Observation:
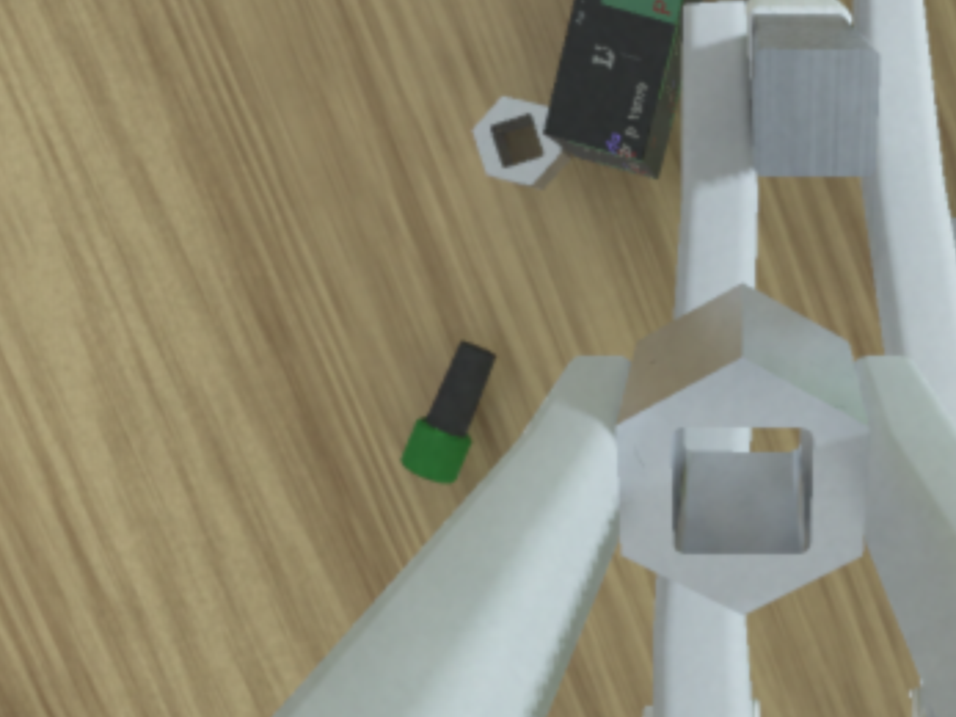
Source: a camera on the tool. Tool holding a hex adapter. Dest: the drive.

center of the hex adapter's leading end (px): [742, 397]
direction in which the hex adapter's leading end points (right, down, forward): [0.00, -0.40, 0.92]
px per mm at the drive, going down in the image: 10.0
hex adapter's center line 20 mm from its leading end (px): [742, 472]
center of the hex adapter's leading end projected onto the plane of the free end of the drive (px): [742, 395]

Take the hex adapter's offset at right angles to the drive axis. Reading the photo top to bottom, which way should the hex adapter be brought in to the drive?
Toward the top

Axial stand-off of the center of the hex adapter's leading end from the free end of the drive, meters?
Hard to tell when looking along the axis: roughly 0.0000 to 0.0030 m. A side view would settle it.
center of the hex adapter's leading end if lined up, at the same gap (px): [816, 115]
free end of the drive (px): [816, 114]
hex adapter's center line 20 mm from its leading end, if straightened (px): [742, 472]
